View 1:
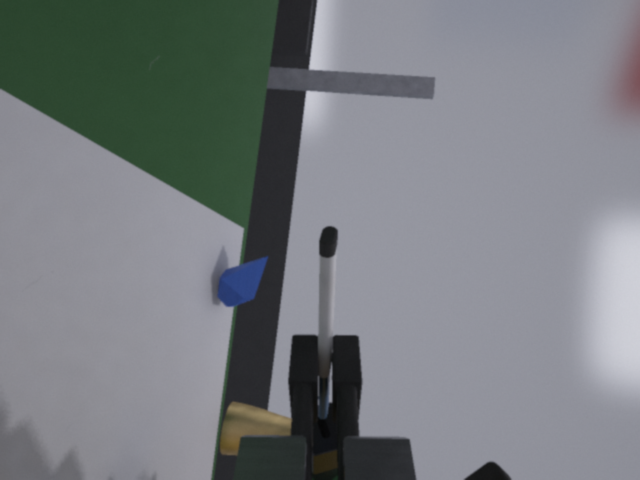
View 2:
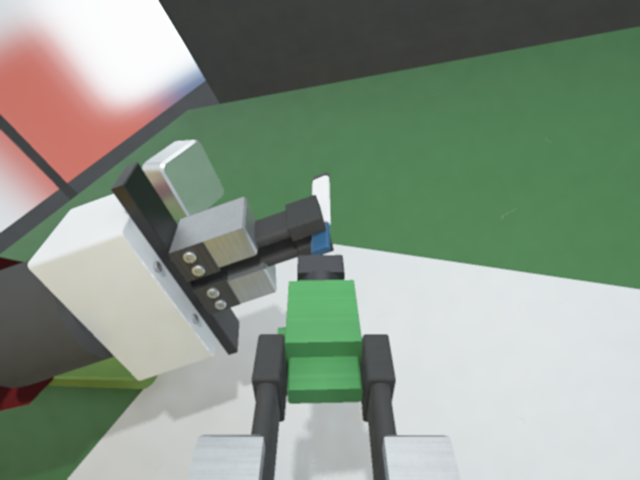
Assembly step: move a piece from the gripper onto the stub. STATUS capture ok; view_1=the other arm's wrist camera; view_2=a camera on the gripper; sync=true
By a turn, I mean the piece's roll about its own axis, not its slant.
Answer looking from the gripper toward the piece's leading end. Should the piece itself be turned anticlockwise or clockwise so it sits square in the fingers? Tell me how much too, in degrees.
0 degrees
